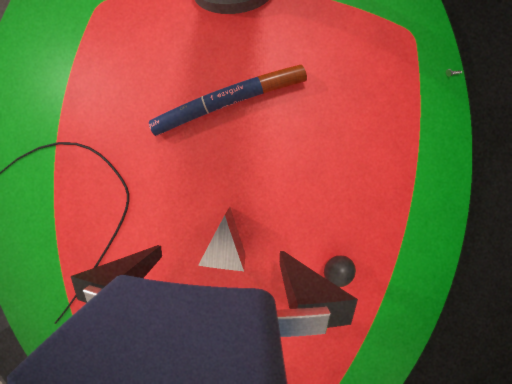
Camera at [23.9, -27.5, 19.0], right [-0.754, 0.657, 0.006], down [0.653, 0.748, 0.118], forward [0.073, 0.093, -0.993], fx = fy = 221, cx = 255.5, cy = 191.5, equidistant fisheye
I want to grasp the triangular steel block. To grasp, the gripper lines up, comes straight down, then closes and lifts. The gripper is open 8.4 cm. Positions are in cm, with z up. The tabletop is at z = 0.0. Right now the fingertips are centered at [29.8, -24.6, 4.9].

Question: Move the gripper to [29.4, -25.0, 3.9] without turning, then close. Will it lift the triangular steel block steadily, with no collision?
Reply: No
